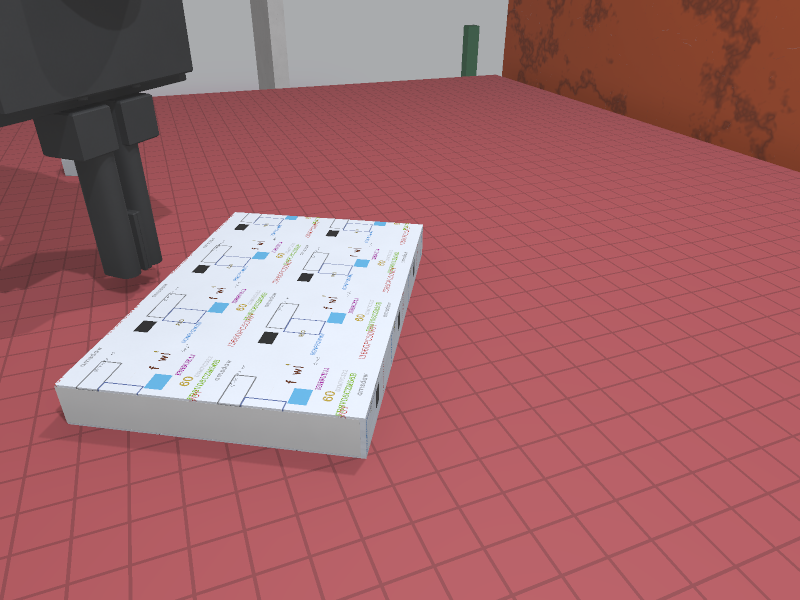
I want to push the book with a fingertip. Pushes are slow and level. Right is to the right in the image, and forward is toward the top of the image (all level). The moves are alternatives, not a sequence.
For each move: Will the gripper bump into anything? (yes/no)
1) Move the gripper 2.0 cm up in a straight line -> no
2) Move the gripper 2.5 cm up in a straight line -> no
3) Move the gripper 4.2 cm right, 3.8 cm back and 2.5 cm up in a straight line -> no
